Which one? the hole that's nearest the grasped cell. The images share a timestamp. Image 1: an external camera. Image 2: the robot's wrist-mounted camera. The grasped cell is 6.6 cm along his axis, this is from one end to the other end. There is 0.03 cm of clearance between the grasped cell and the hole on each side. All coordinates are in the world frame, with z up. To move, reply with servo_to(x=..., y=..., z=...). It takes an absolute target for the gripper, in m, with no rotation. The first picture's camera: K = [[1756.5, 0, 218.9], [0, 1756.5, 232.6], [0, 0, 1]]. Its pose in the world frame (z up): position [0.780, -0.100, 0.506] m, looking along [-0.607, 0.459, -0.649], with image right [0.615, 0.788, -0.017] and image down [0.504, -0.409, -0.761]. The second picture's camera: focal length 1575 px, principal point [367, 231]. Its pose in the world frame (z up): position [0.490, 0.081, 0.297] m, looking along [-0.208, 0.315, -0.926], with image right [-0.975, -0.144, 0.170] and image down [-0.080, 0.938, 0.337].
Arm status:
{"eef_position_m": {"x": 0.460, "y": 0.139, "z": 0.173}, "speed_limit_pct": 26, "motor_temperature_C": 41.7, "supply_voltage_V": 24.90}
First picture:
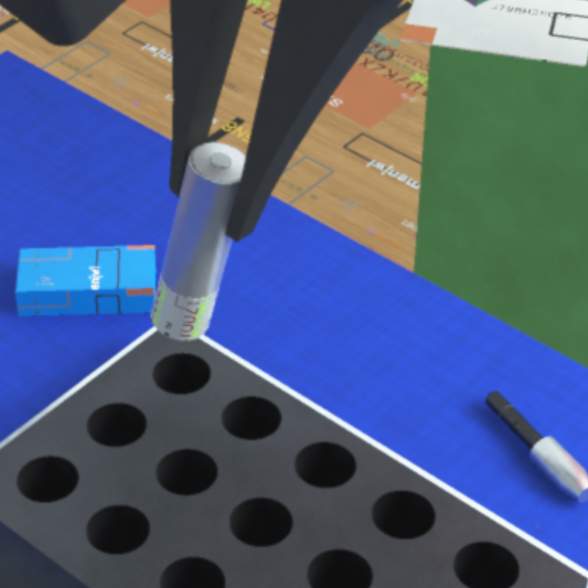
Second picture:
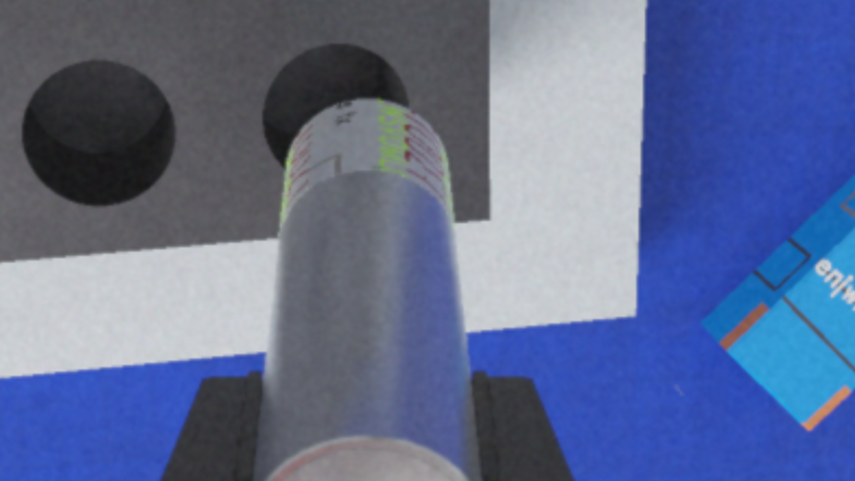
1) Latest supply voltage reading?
24.90 V

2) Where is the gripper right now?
{"x": 0.460, "y": 0.139, "z": 0.173}
